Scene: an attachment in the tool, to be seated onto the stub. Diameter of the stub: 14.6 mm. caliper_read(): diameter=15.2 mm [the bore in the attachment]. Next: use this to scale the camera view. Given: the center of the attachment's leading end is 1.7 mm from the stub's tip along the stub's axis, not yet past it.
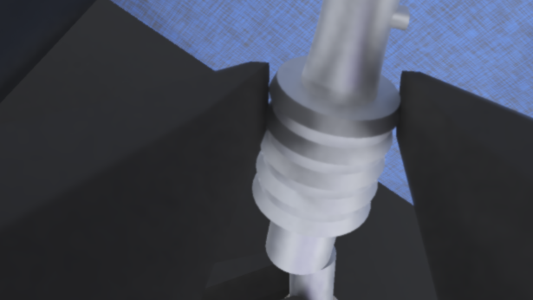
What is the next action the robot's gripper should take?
Swing the attachment's rear end 9° left, pivoting on its leading end. Move the attachment 4.6 mm right. Then push it straight on.
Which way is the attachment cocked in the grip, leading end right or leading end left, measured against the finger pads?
Left
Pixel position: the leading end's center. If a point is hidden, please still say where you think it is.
(298, 248)
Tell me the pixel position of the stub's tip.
(313, 252)
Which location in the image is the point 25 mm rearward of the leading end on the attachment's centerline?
(313, 187)
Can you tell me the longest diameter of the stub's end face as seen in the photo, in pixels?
46
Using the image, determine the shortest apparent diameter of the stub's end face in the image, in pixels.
35
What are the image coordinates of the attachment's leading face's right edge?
(330, 252)
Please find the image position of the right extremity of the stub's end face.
(336, 252)
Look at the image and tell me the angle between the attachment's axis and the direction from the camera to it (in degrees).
43
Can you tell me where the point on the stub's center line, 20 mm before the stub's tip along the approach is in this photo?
(315, 203)
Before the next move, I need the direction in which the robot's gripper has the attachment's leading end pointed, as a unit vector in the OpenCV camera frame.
[-0.22, 0.85, 0.48]
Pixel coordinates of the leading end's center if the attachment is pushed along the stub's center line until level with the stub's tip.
(298, 252)
